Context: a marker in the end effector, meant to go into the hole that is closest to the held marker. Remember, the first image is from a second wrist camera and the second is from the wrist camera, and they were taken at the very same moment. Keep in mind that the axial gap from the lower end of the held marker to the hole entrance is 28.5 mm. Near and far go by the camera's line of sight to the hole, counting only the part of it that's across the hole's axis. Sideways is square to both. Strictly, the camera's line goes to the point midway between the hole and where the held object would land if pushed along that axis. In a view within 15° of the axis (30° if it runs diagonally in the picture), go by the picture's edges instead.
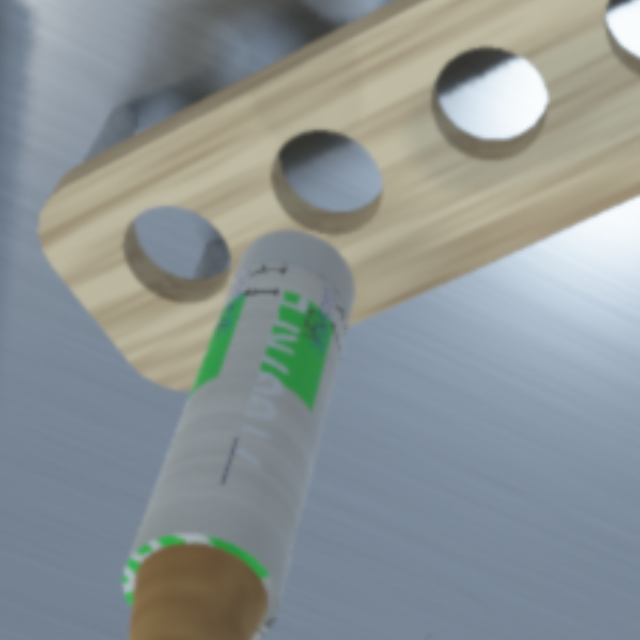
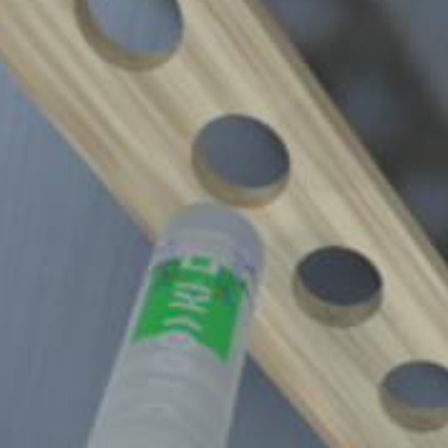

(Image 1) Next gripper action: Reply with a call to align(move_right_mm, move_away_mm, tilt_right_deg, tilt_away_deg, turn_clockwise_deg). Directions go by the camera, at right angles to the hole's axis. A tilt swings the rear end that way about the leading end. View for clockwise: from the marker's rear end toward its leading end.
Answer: align(0.1, -0.2, 0, 1, 0)
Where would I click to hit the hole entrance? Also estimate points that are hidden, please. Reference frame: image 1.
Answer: (327, 183)
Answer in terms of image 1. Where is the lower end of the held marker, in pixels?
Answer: (297, 281)
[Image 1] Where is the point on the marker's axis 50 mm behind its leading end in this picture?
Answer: (229, 503)
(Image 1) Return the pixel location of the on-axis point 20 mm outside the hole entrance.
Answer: (307, 249)
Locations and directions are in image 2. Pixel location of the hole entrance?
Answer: (241, 162)
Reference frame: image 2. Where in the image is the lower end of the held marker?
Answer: (213, 248)
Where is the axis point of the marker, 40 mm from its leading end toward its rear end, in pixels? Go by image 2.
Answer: (169, 404)
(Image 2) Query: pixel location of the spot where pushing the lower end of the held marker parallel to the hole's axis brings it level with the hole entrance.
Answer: (239, 162)
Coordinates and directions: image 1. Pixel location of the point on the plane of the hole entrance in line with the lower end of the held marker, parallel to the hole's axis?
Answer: (326, 185)
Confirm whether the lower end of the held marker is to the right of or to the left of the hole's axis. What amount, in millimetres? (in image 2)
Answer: 0 mm
